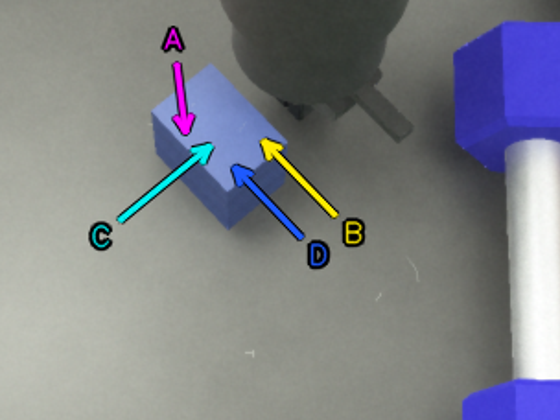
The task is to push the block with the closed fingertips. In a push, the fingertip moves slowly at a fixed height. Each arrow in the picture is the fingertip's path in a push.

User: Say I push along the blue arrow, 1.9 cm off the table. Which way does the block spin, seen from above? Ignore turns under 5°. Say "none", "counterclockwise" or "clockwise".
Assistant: none
